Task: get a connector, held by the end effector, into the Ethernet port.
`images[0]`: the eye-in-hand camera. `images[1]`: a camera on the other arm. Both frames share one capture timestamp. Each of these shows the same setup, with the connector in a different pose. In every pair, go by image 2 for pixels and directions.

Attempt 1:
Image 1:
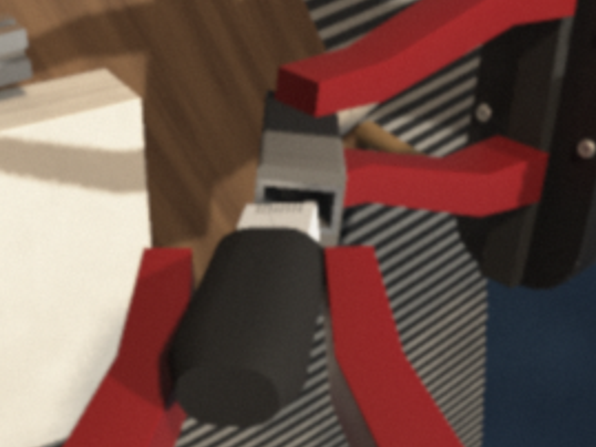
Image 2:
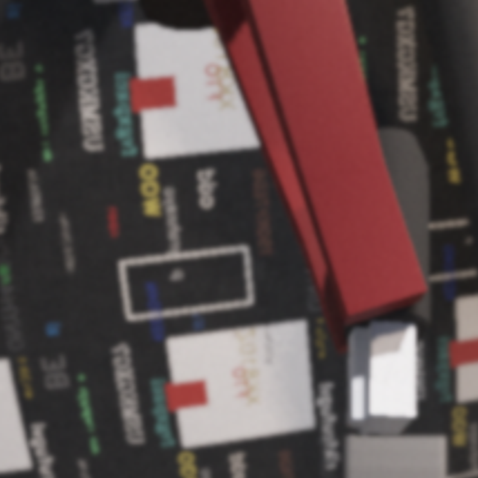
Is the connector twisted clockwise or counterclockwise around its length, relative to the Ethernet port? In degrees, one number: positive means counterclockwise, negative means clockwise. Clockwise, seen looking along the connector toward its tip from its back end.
12

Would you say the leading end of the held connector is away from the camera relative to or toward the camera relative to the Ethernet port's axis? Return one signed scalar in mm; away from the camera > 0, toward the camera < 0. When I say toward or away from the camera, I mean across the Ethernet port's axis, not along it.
2.3

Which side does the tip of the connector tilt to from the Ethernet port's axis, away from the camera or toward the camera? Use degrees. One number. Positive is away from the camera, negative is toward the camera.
-7

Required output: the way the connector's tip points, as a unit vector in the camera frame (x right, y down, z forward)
[0.02, 0.90, -0.43]

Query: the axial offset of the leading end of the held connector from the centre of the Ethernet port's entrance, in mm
2.9 mm

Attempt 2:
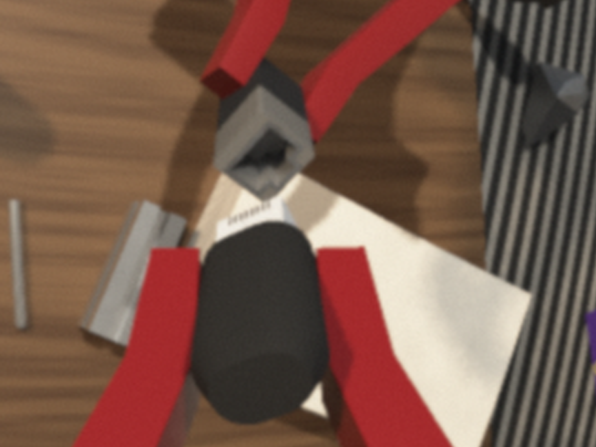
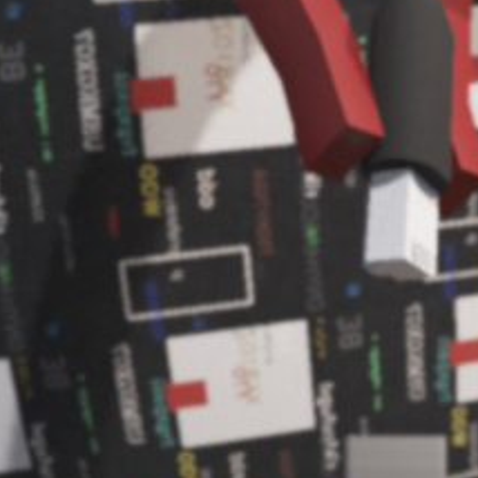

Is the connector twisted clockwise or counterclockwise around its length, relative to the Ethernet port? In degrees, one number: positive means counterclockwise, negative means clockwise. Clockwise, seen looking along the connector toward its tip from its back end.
-25

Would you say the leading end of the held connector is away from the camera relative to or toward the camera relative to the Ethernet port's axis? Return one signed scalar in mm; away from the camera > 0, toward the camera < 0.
1.2

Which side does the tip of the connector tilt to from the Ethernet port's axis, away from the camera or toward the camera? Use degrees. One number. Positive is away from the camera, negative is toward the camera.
3

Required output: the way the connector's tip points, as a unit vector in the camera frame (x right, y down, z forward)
[-0.04, 0.96, -0.29]

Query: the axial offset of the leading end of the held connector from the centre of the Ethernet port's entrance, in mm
27.6 mm

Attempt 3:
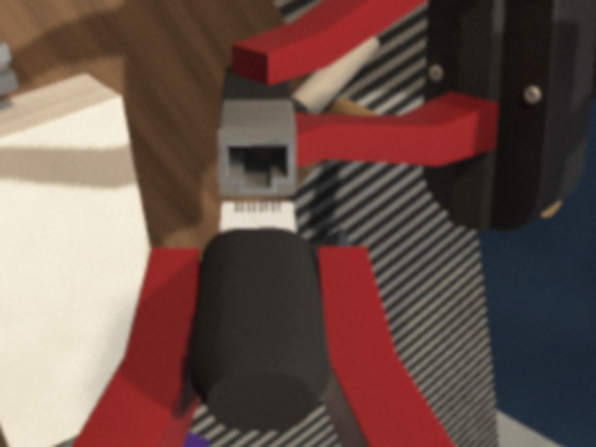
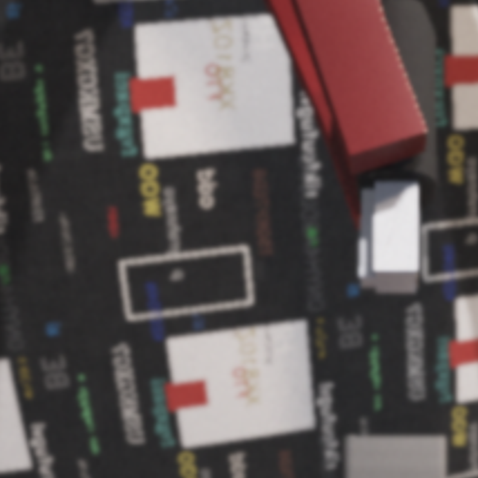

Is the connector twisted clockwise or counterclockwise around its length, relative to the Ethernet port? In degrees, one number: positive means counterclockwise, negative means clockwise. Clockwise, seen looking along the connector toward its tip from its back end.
0

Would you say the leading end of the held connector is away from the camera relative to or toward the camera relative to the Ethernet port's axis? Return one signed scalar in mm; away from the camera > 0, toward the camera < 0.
0.0

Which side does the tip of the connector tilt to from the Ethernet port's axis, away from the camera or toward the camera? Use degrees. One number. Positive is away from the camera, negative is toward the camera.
0

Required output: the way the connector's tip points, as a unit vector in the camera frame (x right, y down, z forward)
[0.01, 0.95, -0.33]

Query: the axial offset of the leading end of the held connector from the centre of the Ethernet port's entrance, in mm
25.1 mm

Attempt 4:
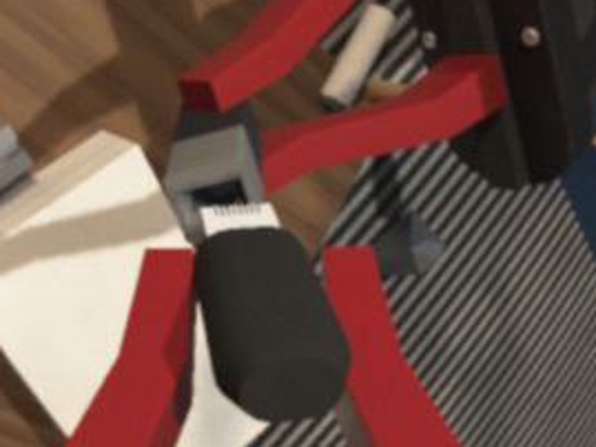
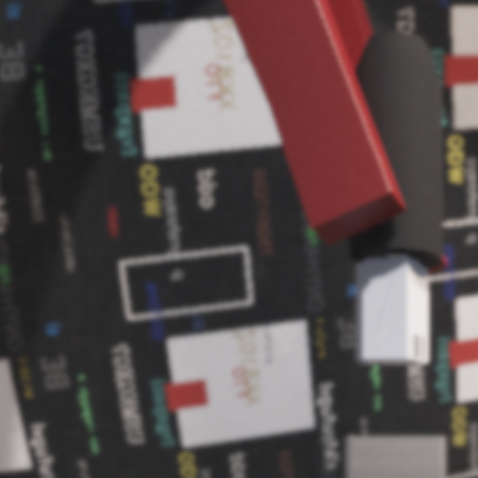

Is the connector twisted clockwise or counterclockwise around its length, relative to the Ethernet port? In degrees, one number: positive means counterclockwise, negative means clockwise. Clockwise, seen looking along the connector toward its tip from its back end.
-16

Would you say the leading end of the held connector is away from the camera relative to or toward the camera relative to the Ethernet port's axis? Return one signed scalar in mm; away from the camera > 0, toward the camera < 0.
-4.4

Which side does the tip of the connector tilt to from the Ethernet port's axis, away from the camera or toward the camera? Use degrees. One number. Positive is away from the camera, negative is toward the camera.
9

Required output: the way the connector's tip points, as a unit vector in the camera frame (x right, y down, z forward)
[0.00, 0.98, -0.18]

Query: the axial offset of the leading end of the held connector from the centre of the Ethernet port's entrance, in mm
11.5 mm
